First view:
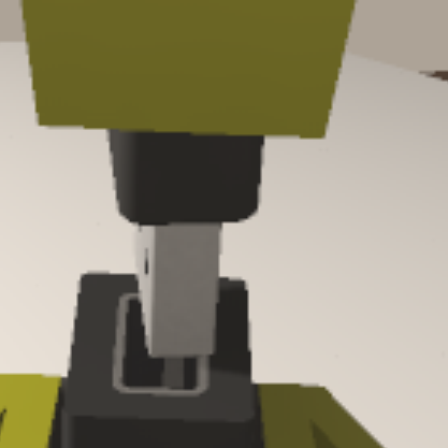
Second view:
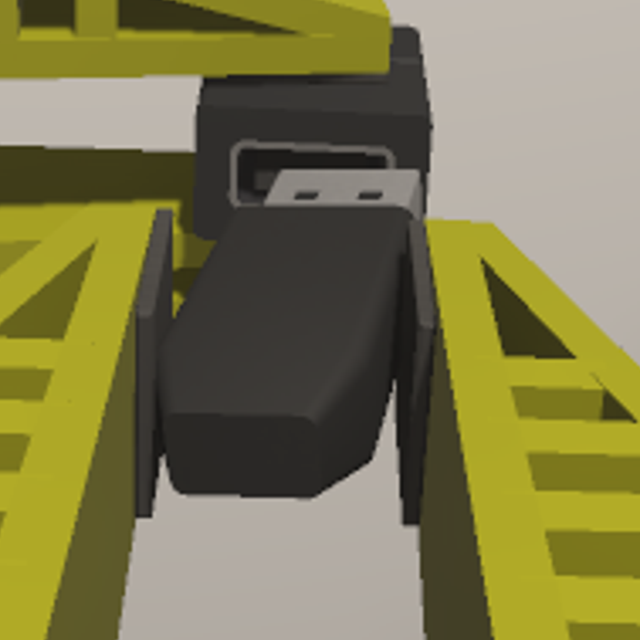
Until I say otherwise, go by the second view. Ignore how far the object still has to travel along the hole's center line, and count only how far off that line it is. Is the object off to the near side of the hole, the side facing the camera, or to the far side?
far

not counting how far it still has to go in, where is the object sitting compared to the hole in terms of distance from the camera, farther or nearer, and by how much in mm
farther, 0.9 mm

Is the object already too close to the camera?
No

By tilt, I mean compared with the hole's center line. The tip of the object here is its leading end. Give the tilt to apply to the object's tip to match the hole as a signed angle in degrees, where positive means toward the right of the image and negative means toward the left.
-10°

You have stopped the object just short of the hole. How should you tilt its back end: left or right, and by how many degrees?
Right, 10°

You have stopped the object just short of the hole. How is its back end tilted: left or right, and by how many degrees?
Left, 10°

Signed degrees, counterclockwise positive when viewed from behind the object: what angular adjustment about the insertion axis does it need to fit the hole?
-7

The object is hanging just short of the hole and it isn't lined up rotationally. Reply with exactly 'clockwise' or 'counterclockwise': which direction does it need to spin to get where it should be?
clockwise

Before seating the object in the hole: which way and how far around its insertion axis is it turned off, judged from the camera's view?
counterclockwise 7°

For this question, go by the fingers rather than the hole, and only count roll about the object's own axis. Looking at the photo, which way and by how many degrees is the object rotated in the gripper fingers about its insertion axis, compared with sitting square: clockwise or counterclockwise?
counterclockwise, 7°

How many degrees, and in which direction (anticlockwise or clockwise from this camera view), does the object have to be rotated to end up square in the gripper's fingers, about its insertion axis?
7°, clockwise

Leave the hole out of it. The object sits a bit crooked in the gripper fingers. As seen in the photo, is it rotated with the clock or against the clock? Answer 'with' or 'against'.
against

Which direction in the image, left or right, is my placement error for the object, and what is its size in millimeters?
Right, 3.4 mm

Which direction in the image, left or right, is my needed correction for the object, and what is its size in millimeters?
Left, 3.4 mm

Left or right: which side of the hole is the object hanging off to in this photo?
right
